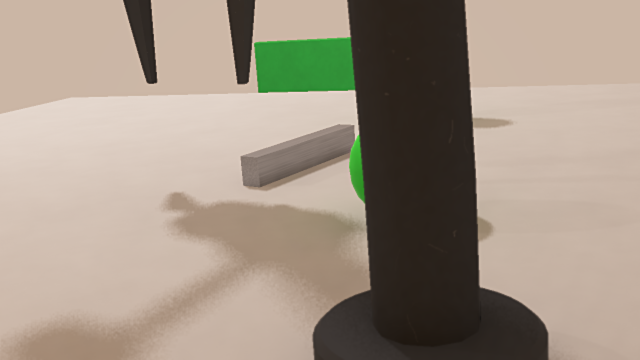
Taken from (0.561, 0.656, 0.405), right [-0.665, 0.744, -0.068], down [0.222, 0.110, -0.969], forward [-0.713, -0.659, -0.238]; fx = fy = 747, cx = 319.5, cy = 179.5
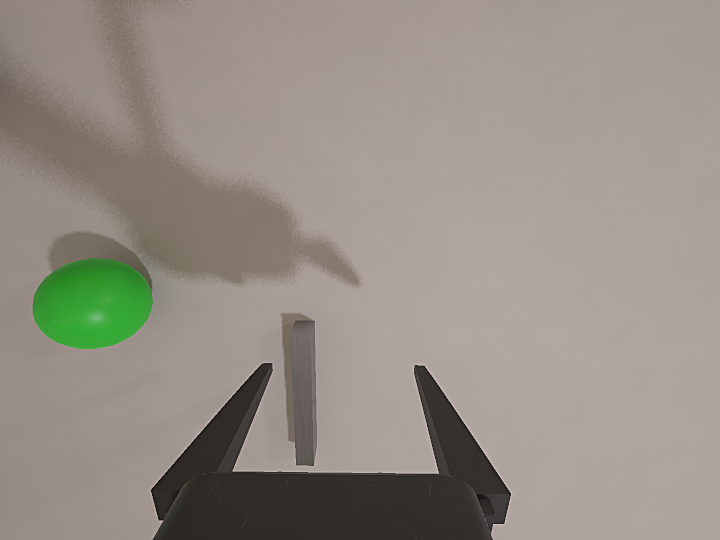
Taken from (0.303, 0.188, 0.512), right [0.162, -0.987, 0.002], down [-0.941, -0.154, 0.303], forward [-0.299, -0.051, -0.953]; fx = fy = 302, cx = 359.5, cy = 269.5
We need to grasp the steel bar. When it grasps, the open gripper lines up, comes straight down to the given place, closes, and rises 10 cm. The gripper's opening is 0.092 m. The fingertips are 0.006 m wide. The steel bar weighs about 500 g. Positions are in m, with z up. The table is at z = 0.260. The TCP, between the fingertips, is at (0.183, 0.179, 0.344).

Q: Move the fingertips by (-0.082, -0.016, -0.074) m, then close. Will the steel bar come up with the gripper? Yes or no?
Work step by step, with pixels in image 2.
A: Open fingertips: (303, 394) and (398, 395)
Their height above the table: 0.010 m
Way in: a finger hits the steel bar at (296, 407).
Answer: No
